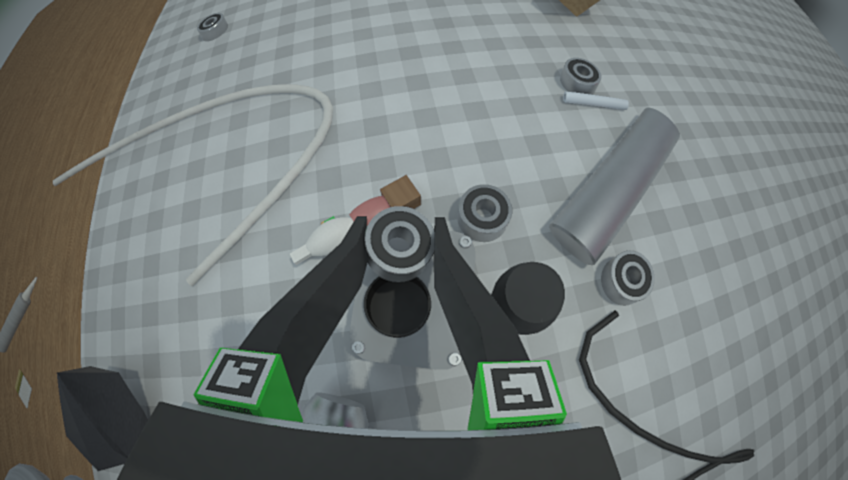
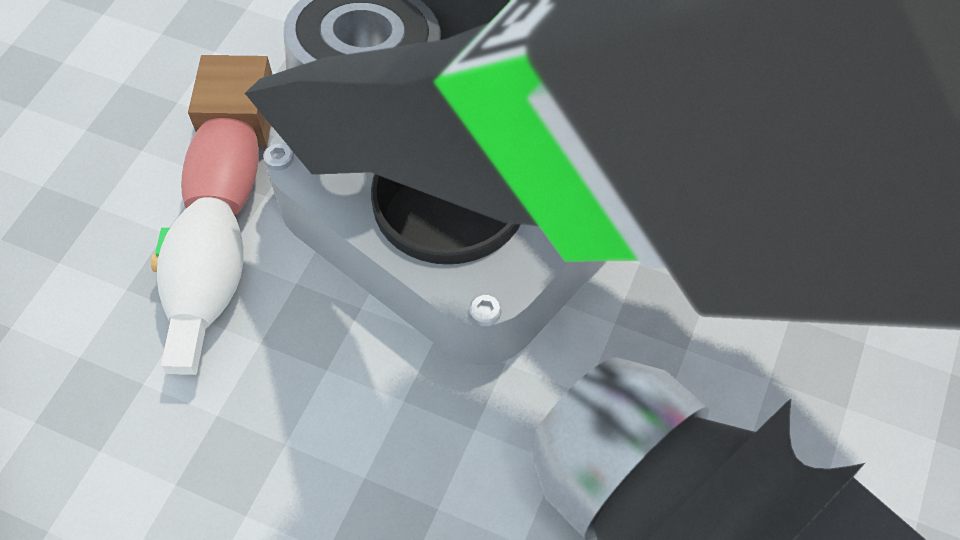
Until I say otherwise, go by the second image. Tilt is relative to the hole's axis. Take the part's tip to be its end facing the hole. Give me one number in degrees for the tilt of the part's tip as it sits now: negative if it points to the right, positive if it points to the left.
+7.0°

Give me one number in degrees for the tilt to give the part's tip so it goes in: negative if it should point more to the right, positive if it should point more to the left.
-7.0°

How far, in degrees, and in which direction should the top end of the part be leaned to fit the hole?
7.0° to the left

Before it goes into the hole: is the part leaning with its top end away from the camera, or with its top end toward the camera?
away

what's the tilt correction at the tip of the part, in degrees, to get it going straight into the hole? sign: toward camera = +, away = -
-7.7°

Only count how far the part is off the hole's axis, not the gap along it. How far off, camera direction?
14.8 mm too far from the camera.

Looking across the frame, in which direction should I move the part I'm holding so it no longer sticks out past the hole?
To the right.

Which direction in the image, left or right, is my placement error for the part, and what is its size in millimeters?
Left, 14.4 mm
